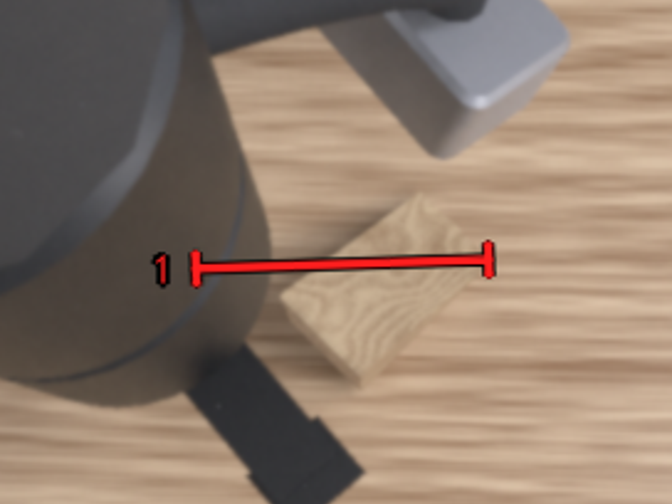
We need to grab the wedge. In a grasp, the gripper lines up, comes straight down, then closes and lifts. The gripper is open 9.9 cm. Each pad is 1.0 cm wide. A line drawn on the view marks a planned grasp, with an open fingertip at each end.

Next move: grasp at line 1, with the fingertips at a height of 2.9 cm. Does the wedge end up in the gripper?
No.
